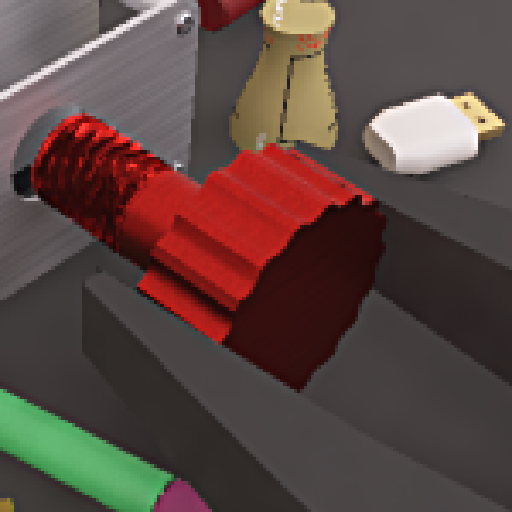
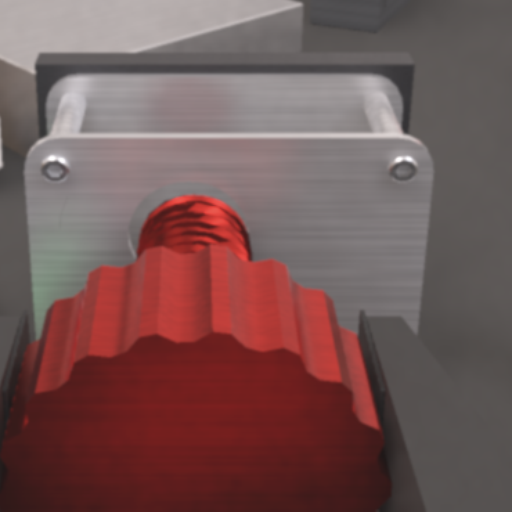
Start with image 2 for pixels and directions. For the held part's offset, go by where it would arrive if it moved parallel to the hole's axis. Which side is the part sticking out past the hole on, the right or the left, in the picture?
right

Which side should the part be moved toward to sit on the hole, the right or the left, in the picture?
left
